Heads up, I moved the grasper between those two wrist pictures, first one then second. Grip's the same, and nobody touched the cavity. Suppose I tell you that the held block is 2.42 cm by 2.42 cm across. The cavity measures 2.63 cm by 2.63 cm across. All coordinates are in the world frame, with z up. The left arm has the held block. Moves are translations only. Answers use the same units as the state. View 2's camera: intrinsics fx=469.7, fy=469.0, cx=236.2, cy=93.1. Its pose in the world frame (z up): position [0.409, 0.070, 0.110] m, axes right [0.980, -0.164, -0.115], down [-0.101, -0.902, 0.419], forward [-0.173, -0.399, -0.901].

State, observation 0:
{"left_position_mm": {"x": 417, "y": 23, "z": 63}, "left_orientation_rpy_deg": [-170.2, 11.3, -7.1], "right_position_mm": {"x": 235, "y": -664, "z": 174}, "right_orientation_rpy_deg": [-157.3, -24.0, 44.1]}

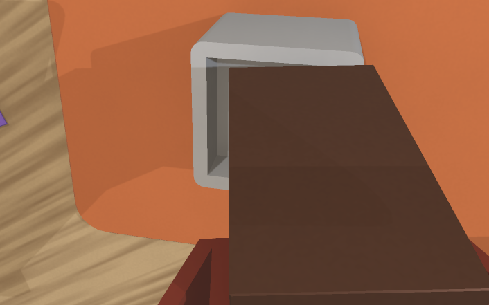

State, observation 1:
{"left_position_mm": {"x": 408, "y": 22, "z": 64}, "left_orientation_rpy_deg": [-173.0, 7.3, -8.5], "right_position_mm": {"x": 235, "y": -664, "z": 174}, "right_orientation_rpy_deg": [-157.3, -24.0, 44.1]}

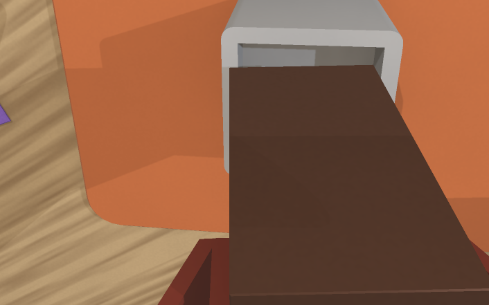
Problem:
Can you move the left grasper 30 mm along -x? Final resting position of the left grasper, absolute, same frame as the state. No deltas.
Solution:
{"x": 378, "y": 22, "z": 64}
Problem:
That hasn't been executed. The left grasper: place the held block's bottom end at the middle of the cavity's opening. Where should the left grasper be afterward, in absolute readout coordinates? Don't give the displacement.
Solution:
{"x": 410, "y": 22, "z": 58}
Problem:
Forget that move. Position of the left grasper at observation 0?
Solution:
{"x": 417, "y": 23, "z": 63}
